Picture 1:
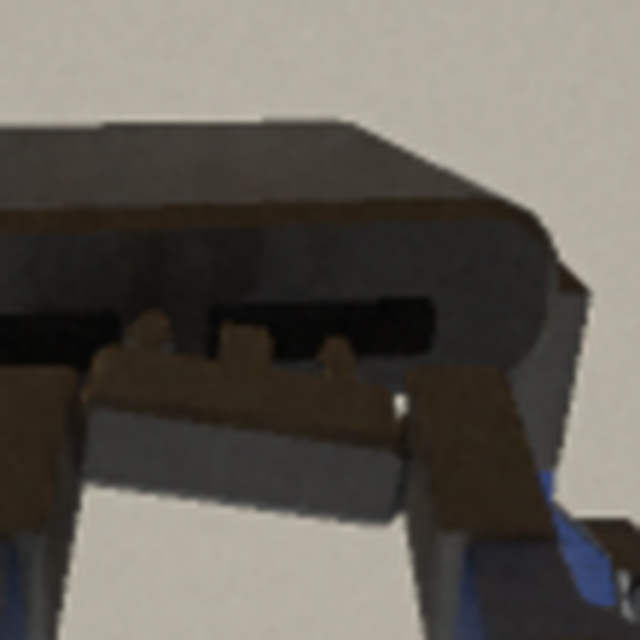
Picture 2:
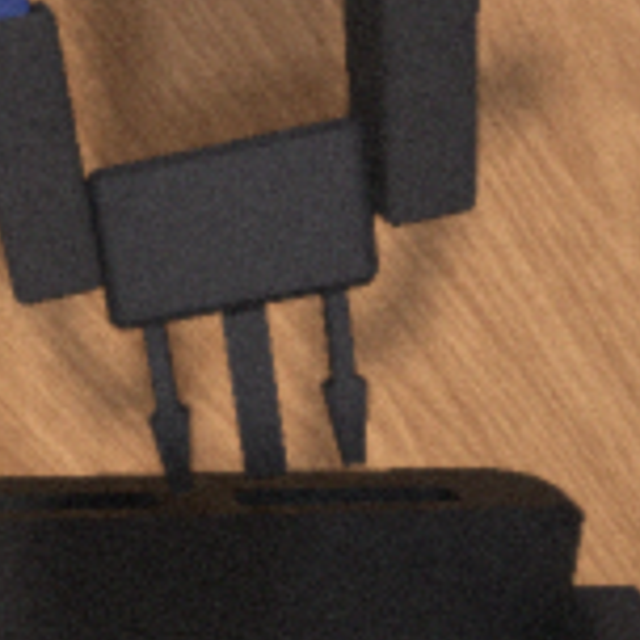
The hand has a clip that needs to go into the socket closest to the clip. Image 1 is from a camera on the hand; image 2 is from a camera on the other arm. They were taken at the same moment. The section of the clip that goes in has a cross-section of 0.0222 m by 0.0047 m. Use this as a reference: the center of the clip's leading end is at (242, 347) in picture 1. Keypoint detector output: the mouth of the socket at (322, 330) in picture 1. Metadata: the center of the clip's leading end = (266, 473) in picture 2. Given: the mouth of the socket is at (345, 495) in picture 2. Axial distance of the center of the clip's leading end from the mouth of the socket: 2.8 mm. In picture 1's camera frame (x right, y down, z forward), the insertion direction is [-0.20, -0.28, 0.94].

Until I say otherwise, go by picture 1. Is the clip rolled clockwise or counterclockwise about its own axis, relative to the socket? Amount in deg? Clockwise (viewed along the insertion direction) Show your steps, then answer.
Across its leading end, its midline runs from (141, 332) to (342, 362)
Matched to the socket, that would run from (140, 347) to (344, 348)
So it's rolled about 9° clockwise
Answer: Clockwise, 9 degrees

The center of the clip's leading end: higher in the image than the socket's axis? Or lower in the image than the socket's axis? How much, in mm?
Lower, 0.5 mm

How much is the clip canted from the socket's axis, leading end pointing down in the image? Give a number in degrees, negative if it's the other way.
0

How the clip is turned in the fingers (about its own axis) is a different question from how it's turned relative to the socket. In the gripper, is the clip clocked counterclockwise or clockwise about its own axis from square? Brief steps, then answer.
Across its leading end, its midline runs from (141, 332) to (342, 362)
Square in the fingers, that would run from (140, 347) to (344, 348)
So it's rolled about 9° clockwise
Answer: Clockwise
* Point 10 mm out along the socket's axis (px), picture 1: (347, 358)
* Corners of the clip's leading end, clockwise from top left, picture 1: (144, 309), (346, 340), (338, 385), (137, 355)
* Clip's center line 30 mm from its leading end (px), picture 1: (241, 454)
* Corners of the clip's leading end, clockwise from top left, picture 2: (172, 481), (360, 451), (366, 463), (171, 495)
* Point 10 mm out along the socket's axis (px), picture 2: (352, 401)
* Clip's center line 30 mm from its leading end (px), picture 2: (222, 170)
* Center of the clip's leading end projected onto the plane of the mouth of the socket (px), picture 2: (264, 498)
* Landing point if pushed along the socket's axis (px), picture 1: (237, 340)

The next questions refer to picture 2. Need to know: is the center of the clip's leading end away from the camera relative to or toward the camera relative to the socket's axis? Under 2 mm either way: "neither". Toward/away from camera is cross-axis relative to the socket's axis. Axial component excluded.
Toward
